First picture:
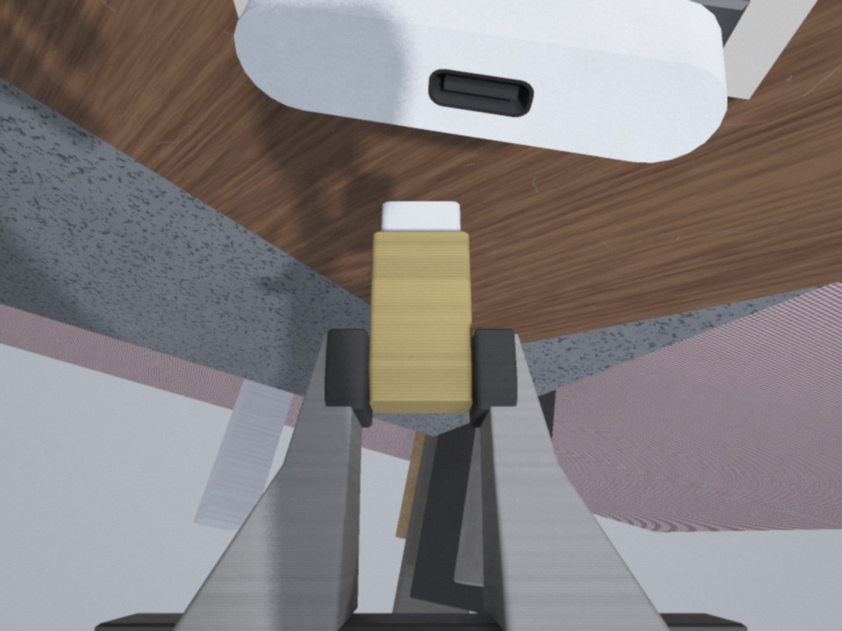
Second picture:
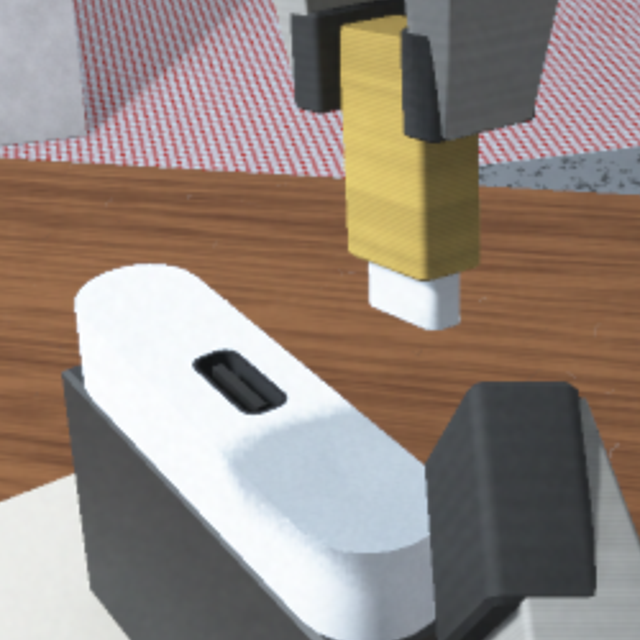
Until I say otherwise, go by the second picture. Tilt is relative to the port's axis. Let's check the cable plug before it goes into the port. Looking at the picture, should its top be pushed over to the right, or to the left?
Right
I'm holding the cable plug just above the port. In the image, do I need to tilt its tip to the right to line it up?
No
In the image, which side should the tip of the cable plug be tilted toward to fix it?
Left
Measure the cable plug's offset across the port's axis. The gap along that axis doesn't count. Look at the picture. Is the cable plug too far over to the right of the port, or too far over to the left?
right
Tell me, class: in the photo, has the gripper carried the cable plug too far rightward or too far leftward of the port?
It has carried it too far rightward.
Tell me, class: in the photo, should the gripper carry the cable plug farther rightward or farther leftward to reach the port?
It should carry it farther leftward.
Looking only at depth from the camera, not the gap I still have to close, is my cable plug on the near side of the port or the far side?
It's on the far side.
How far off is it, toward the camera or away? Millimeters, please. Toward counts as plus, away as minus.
-7 mm
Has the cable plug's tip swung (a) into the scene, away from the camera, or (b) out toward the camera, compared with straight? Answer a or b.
b
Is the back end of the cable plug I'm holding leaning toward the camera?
No.
